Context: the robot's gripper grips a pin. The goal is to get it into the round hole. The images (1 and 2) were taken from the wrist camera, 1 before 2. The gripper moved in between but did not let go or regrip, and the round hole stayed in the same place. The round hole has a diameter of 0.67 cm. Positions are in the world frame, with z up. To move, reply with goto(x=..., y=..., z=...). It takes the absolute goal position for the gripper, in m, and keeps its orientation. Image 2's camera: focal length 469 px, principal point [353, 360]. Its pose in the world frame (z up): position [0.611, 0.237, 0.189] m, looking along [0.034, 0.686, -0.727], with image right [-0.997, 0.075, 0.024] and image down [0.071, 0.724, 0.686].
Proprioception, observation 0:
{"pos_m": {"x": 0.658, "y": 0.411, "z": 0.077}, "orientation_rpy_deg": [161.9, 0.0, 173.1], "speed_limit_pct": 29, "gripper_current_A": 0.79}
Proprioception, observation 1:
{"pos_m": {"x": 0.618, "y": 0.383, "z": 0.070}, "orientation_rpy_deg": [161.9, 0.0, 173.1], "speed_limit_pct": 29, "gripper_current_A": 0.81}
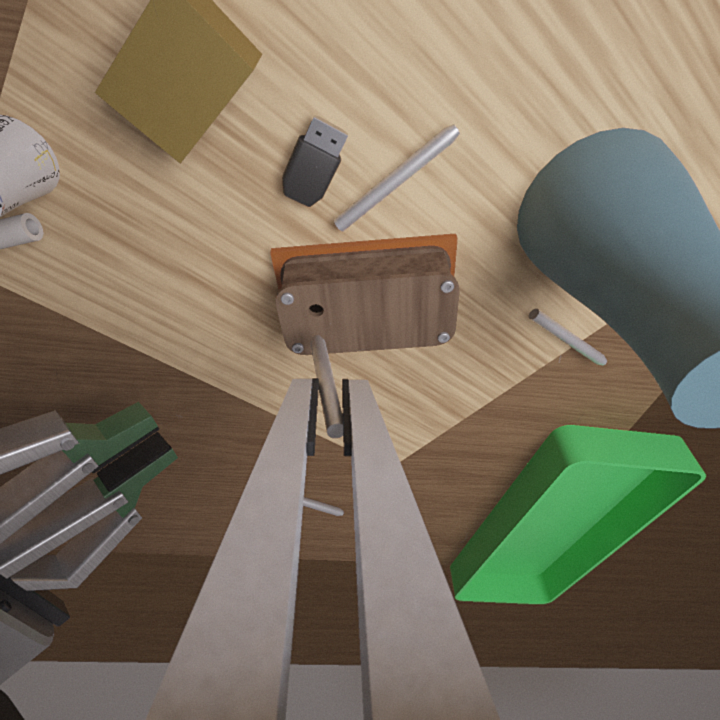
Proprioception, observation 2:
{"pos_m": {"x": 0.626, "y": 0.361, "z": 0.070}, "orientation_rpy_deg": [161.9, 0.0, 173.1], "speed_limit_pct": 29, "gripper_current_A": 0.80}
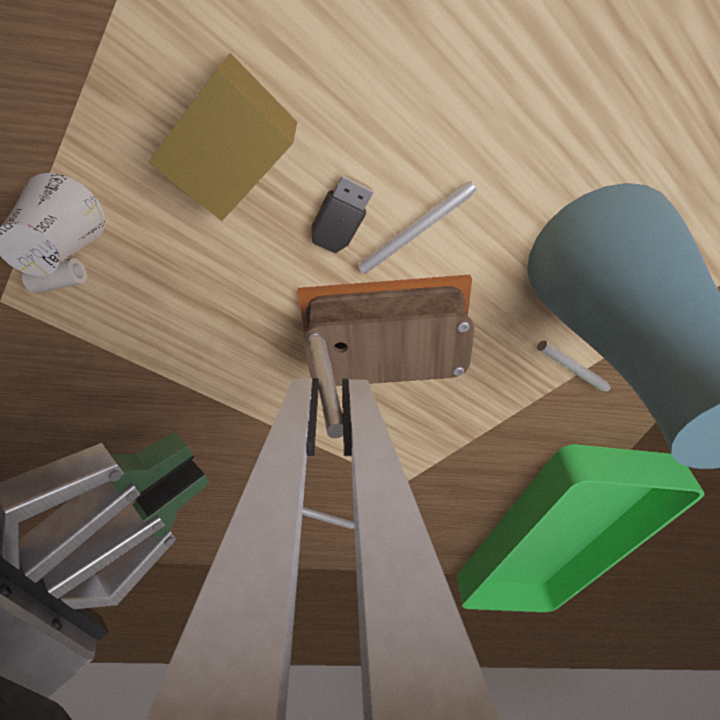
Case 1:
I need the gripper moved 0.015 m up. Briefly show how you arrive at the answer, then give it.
Now at {"x": 0.626, "y": 0.361, "z": 0.070}
Move by {"x": 0.000, "y": 0.000, "z": 0.015}
x: 0.626 + 0.000 = 0.626
y: 0.361 + 0.000 = 0.361
z: 0.070 + 0.015 = 0.085
=> goto(x=0.626, y=0.361, z=0.085)

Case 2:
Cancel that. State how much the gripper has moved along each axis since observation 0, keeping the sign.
{"x": -0.032, "y": -0.050, "z": -0.007}
